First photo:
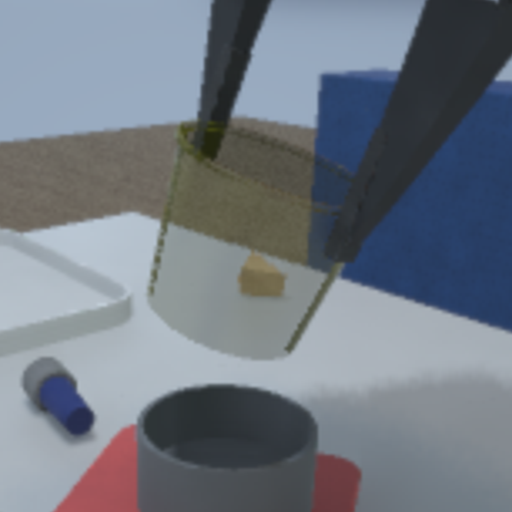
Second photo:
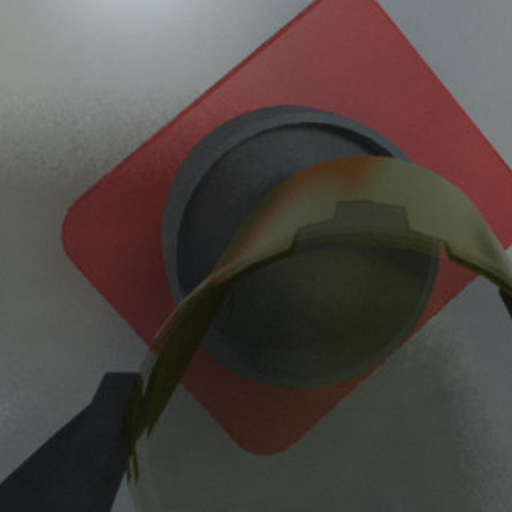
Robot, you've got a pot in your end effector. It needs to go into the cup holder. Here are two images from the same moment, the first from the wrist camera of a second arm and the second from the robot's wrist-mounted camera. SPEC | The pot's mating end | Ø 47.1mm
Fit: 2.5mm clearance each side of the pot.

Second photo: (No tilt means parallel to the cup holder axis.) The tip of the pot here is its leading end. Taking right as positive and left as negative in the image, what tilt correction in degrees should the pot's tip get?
-13°
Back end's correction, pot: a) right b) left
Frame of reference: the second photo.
a
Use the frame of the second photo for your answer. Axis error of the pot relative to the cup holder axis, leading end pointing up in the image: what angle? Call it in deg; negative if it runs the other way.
12
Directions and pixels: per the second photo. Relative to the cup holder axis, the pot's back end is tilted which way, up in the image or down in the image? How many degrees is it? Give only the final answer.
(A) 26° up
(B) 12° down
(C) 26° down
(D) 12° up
B
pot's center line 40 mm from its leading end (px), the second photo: (364, 418)
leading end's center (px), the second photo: (365, 286)
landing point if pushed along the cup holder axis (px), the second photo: (327, 248)
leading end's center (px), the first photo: (222, 316)
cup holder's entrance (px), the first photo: (227, 424)
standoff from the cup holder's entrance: 34 mm
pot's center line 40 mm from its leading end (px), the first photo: (269, 192)
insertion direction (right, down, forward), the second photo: [-0.22, -0.03, 0.98]
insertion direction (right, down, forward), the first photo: [-0.02, 0.93, 0.36]
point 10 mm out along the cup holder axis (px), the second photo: (315, 261)
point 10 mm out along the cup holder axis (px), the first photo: (228, 394)
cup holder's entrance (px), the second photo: (307, 251)
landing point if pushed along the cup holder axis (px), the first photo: (218, 418)
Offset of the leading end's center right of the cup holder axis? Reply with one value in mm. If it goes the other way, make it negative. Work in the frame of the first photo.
-3
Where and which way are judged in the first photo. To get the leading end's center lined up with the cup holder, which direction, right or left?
right
